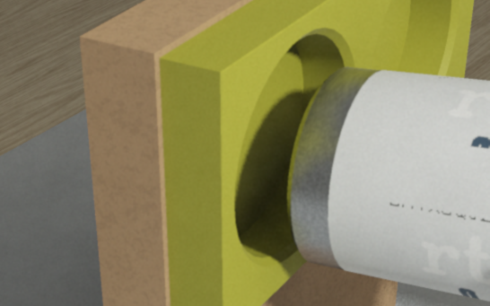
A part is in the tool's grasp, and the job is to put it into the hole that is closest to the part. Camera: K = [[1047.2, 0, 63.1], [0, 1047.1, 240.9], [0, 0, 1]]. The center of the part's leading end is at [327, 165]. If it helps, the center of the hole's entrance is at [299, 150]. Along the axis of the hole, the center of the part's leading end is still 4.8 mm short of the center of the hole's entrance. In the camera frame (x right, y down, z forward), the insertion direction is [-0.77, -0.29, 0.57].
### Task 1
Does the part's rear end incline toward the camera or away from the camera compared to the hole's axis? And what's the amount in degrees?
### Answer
2° away
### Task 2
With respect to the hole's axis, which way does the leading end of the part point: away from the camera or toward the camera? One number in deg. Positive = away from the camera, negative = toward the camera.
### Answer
-2
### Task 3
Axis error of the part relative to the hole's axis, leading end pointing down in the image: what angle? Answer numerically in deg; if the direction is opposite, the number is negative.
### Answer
6
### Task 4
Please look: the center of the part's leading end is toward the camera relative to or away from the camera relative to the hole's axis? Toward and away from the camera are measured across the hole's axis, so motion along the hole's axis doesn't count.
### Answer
away
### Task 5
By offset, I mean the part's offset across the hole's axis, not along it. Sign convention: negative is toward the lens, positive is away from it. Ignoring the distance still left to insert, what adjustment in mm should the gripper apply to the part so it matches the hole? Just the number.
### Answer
-10.2
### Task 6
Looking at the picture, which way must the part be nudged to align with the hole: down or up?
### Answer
Up
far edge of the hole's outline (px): [342, 162]
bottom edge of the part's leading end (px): [309, 255]
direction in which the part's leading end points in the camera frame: [-0.80, -0.19, 0.56]
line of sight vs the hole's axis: 65°
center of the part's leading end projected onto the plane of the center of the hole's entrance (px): [311, 161]
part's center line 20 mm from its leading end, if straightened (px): [394, 183]
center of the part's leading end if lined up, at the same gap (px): [315, 154]
